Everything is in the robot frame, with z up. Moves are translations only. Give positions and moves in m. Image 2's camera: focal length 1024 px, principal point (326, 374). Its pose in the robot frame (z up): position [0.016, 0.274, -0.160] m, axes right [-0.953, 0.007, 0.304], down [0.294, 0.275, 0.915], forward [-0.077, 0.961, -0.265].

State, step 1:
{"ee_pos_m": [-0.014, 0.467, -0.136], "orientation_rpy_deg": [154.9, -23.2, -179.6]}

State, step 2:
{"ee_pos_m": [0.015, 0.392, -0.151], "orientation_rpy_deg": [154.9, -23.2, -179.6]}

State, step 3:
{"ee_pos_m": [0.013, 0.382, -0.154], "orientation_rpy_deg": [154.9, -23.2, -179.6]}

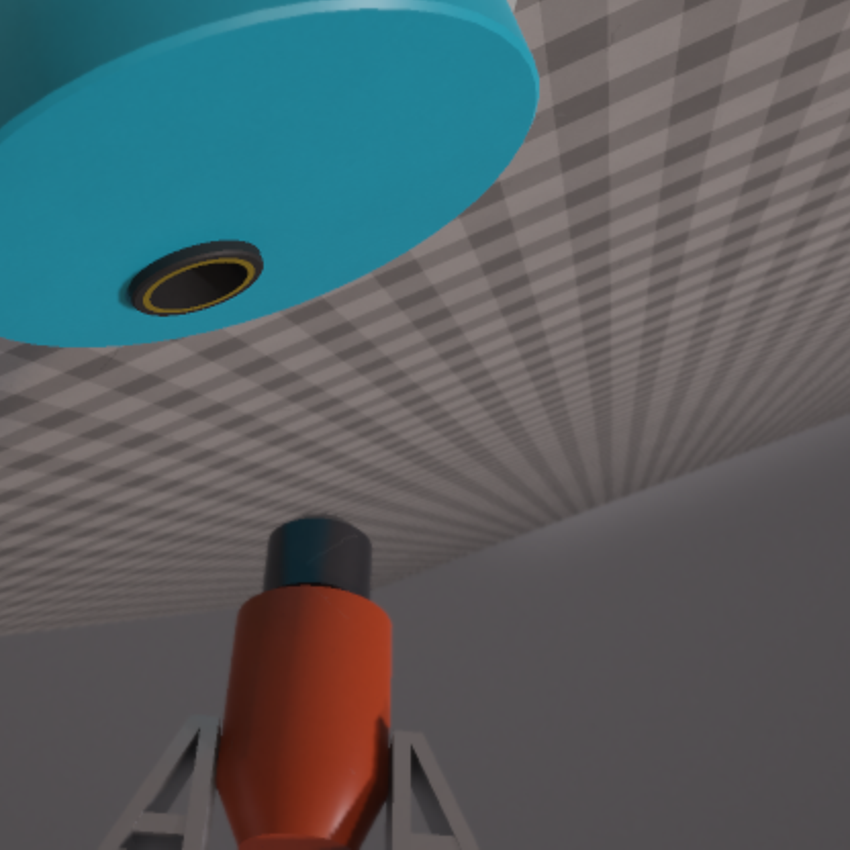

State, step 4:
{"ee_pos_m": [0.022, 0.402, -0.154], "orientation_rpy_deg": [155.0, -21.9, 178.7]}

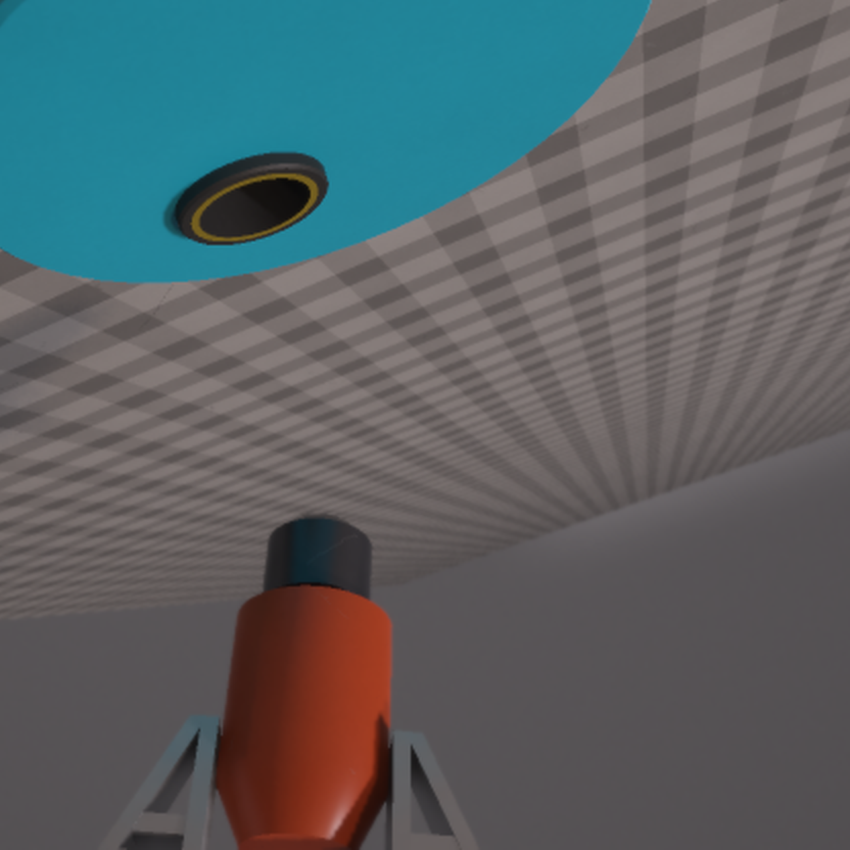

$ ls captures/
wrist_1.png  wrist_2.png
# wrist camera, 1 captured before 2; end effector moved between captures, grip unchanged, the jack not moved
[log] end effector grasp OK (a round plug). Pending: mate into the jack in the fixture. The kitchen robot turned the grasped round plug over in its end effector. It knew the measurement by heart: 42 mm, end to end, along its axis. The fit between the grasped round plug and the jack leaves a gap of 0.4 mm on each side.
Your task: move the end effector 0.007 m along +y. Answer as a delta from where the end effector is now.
[0.000, 0.007, 0.000]

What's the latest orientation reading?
[155.0, -21.9, 178.7]
